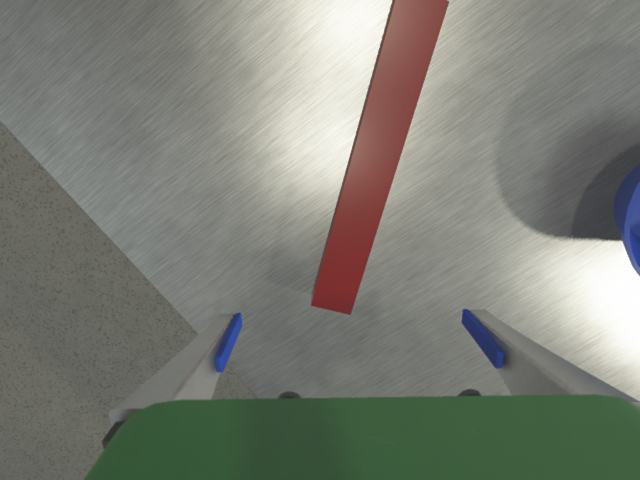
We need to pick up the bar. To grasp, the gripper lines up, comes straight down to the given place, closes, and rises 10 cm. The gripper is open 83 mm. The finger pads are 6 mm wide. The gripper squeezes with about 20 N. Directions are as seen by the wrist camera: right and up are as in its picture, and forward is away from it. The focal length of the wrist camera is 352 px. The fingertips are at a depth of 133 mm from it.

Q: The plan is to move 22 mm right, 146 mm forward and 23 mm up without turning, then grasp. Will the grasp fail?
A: No.
